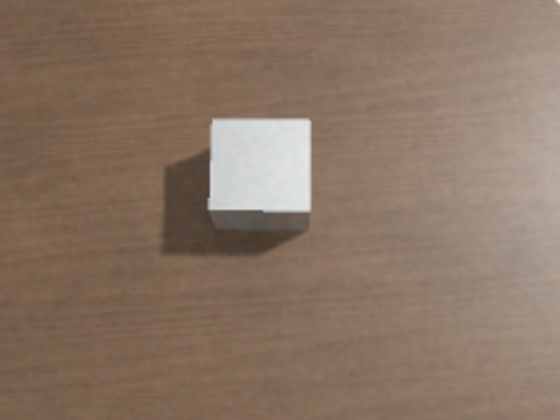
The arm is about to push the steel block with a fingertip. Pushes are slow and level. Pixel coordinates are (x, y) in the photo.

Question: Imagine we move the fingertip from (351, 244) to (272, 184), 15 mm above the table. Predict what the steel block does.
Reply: It slides, and turns clockwise by about 10° (seen from above).
